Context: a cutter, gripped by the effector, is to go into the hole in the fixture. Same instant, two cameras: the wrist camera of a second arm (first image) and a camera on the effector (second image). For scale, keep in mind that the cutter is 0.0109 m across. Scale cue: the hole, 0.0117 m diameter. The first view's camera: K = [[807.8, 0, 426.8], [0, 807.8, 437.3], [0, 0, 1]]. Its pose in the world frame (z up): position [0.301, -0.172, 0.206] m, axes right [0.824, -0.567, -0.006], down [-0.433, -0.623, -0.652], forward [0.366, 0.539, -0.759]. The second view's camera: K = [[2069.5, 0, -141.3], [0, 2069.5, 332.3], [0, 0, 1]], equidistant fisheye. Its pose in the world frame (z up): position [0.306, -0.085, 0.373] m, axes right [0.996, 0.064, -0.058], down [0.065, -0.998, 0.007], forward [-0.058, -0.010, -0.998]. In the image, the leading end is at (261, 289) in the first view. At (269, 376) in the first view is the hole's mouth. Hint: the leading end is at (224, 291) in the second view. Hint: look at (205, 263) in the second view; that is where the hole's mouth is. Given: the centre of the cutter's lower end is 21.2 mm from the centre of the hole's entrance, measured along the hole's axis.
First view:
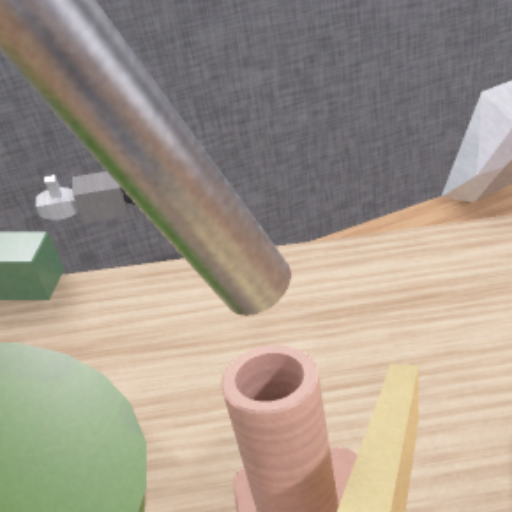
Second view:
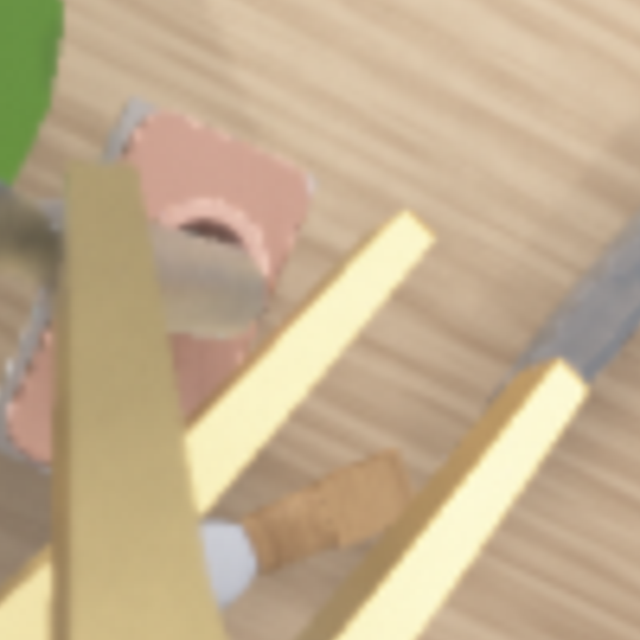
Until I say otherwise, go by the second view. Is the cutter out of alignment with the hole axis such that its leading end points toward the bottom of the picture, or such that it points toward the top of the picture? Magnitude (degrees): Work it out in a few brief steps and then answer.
Leading end at (224, 291)
50 mm back along its center line: (89, 264)
If it were straight, that would be at (287, 284)
The difference has a component of 21.2 px toward the top of the picture
At about 10.62 px/mm, that's 21.2 / 10.62 = 2.0 mm
Its rear end leans asin(2.0 / 50) = 2° that way, so its leading end points toward the bottom of the picture
So: Down, 2°
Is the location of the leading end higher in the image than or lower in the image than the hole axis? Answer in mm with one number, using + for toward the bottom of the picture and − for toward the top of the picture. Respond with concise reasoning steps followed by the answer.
Leading end at (224, 291), hole at (205, 263)
Gap along the axis ≈ 21.2 mm
Pushed straight in, it lands at (205, 294)
Its miss has a component of 30.4 px toward the bottom of the picture
Scale that way ≈ 7.82 px/mm
Offset = 30.4 / 7.82 = 3.9 mm
So: 3.9
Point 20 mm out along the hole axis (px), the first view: (249, 282)
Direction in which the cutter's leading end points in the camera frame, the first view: [0.32, 0.45, 0.83]
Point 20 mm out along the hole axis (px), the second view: (223, 259)
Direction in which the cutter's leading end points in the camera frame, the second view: [0.42, 0.03, 0.91]
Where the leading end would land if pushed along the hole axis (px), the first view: (281, 389)
